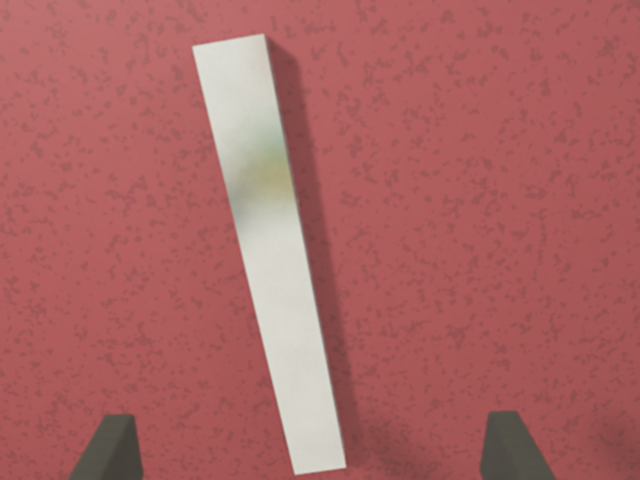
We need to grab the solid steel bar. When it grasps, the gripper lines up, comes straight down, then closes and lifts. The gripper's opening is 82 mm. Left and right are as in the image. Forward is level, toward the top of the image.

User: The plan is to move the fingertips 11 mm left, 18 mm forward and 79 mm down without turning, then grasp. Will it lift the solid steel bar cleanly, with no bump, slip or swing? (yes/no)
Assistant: yes

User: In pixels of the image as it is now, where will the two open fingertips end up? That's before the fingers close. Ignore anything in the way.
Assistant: (173, 250) and (390, 249)

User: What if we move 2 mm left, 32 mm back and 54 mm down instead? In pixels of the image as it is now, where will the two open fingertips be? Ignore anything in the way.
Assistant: (195, 403) and (420, 401)

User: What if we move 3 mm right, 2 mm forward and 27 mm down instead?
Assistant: (179, 370) and (462, 368)

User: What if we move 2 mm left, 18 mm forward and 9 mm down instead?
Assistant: (132, 360) and (469, 358)

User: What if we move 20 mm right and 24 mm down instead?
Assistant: (239, 382) and (526, 380)

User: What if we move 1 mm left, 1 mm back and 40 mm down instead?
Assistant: (177, 354) and (436, 352)

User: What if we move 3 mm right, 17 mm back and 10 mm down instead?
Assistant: (173, 467) and (475, 464)
